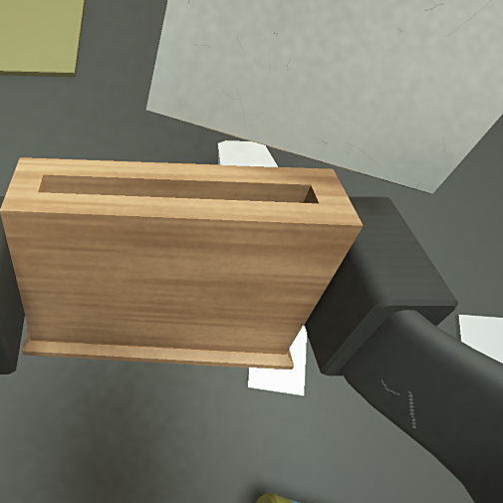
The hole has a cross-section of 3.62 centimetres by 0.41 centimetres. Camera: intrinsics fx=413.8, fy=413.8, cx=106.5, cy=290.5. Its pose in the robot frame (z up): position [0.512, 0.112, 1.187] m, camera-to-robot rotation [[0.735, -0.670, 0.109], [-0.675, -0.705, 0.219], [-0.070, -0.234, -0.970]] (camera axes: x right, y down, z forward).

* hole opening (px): [175, 188]
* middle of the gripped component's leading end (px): [282, 144]
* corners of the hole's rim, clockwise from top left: [43, 174], [311, 184], [319, 203], [37, 192]
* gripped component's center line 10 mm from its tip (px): [323, 60]
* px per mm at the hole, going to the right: 7.6
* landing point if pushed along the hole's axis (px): [270, 179]
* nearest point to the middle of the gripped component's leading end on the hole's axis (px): [181, 153]

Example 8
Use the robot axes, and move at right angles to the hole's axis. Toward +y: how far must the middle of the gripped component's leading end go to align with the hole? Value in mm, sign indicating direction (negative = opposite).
7.4

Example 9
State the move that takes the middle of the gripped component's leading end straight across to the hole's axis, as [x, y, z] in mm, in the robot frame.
[-10.9, 7.4, 1.9]

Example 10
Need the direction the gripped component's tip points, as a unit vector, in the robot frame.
[-0.44, -0.20, -0.87]

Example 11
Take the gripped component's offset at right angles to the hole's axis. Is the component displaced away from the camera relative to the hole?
Yes

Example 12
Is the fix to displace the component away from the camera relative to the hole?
No

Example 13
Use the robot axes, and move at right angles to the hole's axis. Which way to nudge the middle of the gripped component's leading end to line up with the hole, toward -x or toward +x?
-x

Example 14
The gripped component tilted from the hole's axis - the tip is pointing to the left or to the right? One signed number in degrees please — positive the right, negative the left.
-7

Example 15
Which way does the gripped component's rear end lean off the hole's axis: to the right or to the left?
right

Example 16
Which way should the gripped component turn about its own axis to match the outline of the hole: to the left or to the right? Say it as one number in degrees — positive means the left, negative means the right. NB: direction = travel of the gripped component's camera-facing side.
-16

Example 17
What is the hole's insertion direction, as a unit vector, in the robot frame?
[-0.36, -0.30, -0.88]
